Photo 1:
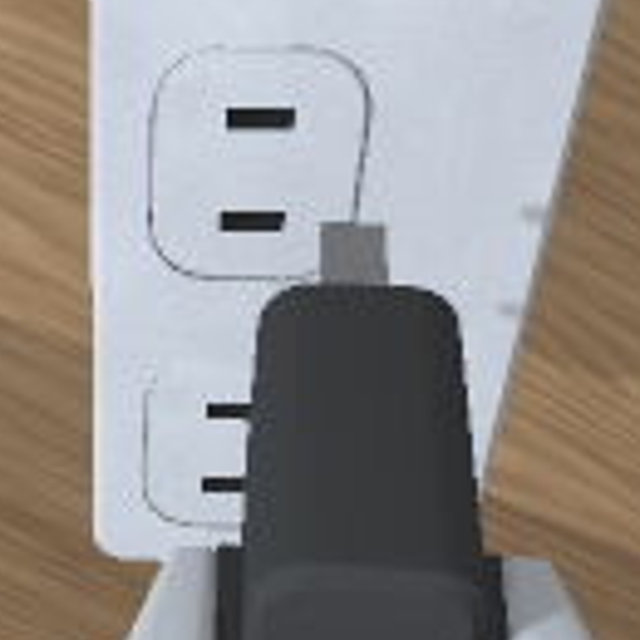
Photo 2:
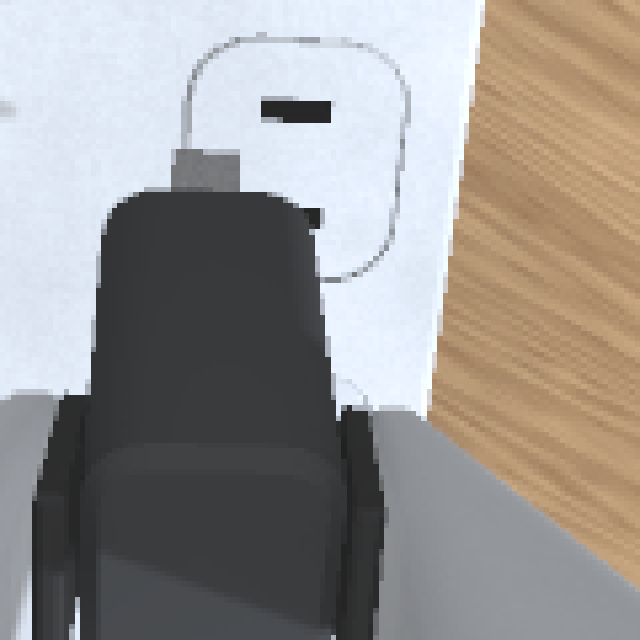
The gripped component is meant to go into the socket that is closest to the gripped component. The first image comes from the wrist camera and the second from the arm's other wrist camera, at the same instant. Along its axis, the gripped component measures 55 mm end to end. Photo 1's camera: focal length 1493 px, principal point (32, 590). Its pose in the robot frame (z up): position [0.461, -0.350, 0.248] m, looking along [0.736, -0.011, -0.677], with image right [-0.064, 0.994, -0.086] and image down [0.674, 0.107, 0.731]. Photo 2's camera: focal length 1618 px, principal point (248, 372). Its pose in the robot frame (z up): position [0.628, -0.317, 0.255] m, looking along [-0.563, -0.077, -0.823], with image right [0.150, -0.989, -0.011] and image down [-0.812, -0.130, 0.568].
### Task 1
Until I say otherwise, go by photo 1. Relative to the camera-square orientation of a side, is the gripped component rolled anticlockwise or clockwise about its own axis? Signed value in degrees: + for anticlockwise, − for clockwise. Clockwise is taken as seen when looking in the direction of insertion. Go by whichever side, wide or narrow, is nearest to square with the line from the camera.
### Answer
-7.5
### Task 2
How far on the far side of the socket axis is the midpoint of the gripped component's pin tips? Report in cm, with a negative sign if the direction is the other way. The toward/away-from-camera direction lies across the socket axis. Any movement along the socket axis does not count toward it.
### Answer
0.4
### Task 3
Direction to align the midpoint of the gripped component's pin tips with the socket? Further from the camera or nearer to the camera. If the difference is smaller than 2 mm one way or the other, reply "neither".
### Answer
nearer
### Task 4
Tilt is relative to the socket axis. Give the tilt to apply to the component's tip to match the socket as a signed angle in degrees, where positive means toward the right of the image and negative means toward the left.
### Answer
-2.4°
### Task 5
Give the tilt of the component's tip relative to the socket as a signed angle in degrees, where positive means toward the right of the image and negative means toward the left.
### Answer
+2.4°
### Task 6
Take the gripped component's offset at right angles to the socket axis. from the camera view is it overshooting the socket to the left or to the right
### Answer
to the right
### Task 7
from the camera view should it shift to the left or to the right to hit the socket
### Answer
to the left
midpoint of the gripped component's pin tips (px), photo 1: (345, 279)
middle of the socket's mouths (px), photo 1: (256, 171)
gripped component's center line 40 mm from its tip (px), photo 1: (350, 554)
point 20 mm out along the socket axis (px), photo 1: (259, 278)
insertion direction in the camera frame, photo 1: [0.09, -0.73, 0.68]
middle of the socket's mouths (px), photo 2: (292, 165)
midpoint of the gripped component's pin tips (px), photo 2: (202, 214)
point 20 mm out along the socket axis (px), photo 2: (294, 260)
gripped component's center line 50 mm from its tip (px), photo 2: (209, 552)
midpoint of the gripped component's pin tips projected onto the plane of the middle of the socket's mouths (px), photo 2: (208, 139)
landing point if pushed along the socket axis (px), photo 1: (337, 193)
